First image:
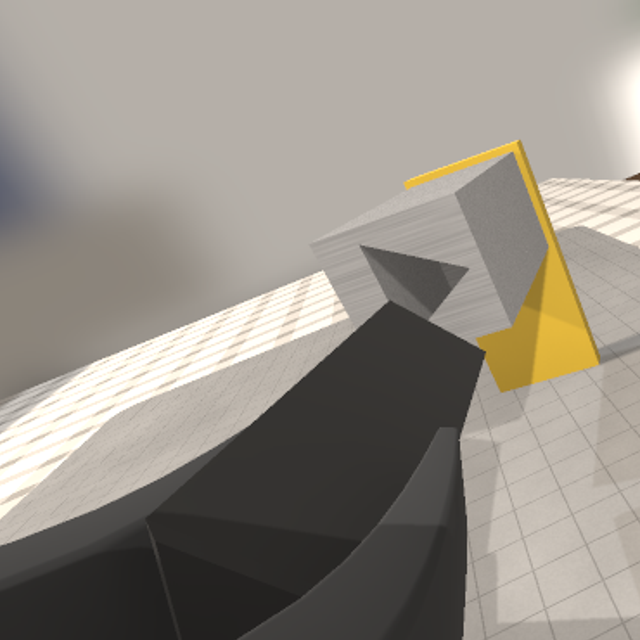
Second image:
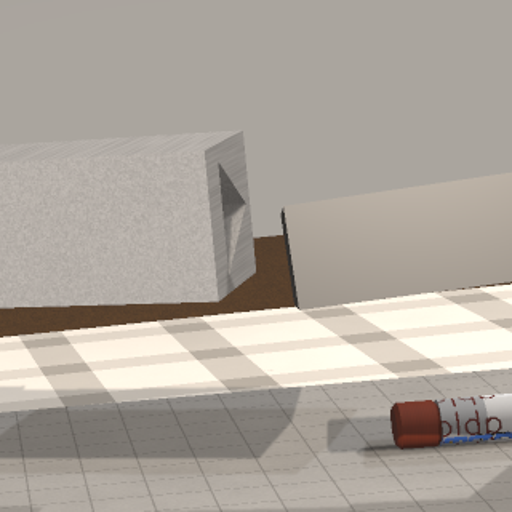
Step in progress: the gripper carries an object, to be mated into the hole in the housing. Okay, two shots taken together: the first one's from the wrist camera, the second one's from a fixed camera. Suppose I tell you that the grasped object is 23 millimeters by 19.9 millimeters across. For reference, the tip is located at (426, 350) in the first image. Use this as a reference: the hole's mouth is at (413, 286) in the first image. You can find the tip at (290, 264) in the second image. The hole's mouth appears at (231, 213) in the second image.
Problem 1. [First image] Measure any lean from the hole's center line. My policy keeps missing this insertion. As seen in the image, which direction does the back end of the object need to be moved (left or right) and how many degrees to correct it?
Left, 8 degrees
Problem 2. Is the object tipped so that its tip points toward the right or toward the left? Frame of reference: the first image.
Its tip points toward the left.
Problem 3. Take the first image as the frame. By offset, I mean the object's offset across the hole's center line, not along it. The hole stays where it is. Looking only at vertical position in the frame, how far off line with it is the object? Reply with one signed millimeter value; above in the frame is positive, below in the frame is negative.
-10.9 mm
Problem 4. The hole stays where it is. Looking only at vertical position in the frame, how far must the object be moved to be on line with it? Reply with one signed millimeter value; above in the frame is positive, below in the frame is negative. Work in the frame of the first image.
+10.9 mm
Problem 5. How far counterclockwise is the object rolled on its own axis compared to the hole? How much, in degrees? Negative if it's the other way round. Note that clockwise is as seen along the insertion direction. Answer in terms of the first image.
-20
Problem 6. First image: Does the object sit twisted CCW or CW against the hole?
It sits twisted 20° CW.
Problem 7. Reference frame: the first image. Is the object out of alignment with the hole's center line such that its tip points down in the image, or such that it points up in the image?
down
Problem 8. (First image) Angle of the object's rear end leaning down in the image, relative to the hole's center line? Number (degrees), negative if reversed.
-7
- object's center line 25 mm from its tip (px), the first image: (402, 388)
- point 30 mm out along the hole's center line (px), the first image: (363, 336)
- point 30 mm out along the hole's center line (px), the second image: (371, 206)
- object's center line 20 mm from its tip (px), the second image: (384, 251)
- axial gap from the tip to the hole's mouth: 11.5 mm
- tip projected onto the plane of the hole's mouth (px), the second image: (237, 266)
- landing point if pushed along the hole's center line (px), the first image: (440, 330)
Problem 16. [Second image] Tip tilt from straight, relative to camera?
9° toward the camera.
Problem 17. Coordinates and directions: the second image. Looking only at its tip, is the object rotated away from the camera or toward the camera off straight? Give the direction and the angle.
Toward the camera, 9°
